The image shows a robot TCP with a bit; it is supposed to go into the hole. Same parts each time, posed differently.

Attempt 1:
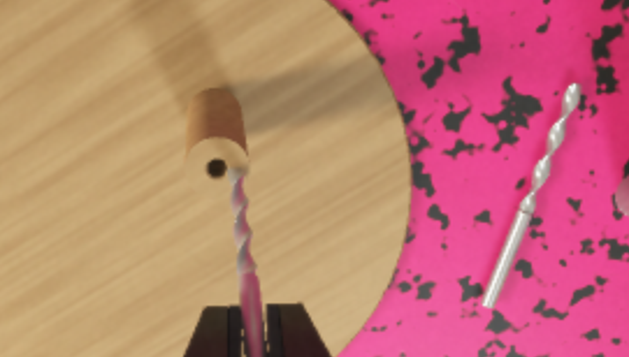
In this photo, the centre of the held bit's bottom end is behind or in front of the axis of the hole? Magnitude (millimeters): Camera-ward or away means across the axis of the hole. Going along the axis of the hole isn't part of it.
behind, 0.7 mm

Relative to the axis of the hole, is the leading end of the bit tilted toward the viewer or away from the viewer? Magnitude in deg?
toward, 17°

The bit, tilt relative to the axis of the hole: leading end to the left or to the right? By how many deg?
0°

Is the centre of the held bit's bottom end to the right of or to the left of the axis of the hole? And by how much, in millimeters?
right, 4.0 mm

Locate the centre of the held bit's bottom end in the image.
(237, 171)

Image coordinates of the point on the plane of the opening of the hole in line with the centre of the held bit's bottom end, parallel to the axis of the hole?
(236, 170)

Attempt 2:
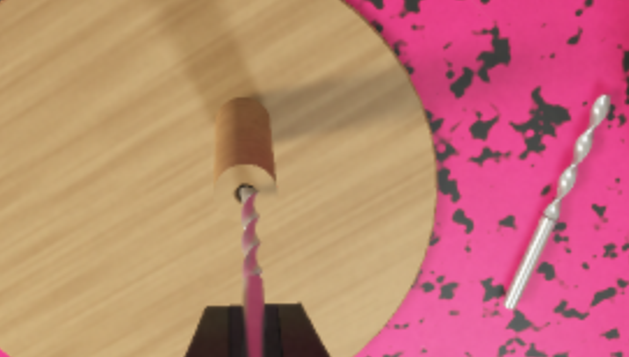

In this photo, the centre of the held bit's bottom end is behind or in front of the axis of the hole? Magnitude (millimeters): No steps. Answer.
in front, 0.7 mm

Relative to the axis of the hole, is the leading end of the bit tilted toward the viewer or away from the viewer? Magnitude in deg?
toward, 5°

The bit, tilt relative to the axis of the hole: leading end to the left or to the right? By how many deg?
0°

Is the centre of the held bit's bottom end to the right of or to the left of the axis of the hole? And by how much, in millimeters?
right, 1.0 mm

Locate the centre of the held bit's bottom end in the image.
(249, 191)

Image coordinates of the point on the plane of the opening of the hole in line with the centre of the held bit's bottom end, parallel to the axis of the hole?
(249, 190)

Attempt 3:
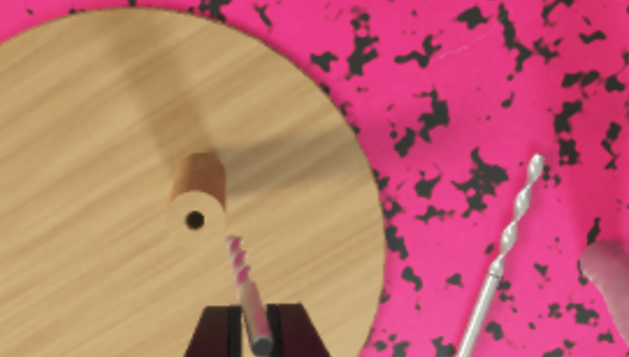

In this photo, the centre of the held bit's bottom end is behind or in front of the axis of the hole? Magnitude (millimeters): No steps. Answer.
behind, 0.9 mm

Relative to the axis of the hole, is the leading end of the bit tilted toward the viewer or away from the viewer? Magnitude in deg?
0°

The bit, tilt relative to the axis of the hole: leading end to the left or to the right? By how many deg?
left, 4°

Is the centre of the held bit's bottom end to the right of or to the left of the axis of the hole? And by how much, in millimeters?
right, 8.8 mm

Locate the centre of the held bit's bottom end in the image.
(234, 239)

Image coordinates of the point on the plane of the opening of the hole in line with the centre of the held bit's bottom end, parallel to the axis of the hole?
(234, 226)
